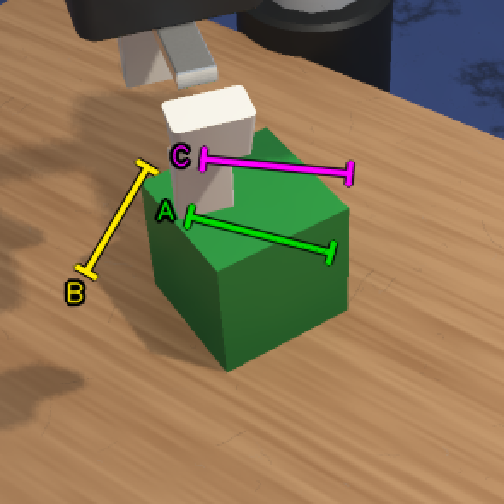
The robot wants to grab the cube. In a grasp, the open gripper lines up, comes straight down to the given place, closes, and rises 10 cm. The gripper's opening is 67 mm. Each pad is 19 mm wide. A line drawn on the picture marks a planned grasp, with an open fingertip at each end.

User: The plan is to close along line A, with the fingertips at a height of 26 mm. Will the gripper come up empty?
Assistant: Yes
